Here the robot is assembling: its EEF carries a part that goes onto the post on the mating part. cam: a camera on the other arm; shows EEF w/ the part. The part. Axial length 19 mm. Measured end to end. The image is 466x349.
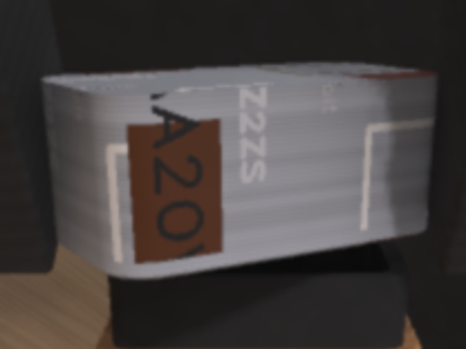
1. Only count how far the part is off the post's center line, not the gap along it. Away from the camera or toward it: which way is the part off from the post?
toward
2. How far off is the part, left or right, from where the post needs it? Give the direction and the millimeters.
2 mm left
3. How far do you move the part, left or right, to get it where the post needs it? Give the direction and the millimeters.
2 mm right
